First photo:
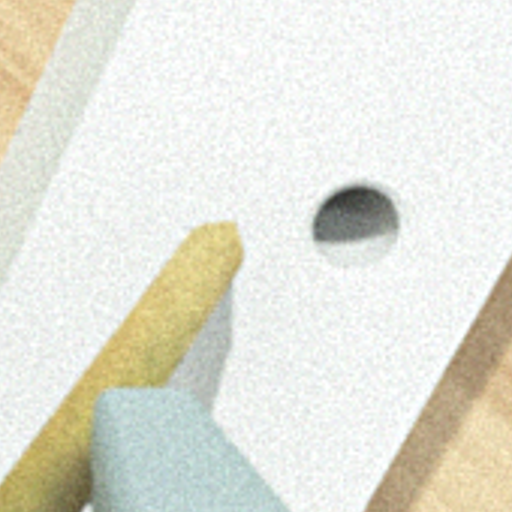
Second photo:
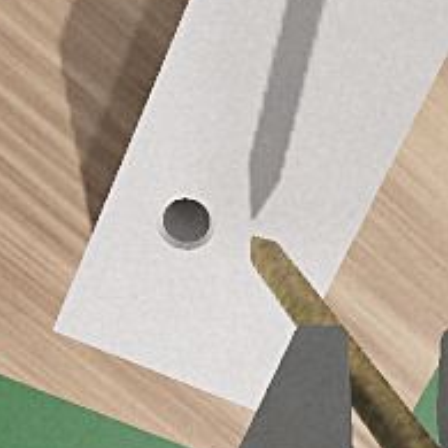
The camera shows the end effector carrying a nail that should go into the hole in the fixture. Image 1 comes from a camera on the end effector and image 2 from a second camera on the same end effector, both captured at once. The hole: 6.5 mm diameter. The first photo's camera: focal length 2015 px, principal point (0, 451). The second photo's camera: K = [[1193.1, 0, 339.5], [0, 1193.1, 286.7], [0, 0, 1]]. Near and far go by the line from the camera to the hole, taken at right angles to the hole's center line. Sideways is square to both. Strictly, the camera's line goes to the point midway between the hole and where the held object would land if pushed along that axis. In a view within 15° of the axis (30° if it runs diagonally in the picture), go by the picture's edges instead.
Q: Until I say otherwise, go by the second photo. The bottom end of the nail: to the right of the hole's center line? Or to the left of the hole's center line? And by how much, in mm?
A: 9 mm right

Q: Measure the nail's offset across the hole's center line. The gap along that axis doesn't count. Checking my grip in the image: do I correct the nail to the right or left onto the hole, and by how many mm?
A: Left, 9 mm
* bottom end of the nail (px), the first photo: (233, 223)
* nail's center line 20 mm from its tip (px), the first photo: (166, 319)
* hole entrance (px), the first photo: (357, 232)
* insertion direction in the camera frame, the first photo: [0.00, -0.41, 0.91]
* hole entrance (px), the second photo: (185, 222)
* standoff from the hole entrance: 2 mm
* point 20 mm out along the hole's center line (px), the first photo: (409, 331)

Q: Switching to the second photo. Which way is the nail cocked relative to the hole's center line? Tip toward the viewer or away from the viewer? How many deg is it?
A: 4.6 deg away

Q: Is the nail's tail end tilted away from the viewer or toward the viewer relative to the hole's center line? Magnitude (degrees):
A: 4.6 deg toward
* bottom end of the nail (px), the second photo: (253, 237)
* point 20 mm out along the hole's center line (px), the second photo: (168, 281)
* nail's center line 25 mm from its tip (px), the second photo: (308, 312)

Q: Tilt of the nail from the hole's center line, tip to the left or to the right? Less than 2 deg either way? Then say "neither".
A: left
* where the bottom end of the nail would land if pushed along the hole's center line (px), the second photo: (254, 232)
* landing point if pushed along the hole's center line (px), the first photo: (230, 214)
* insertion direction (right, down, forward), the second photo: [-0.01, -0.40, 0.91]

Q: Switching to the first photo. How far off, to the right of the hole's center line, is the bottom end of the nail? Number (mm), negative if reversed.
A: -8

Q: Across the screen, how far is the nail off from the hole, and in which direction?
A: 8 mm to the left
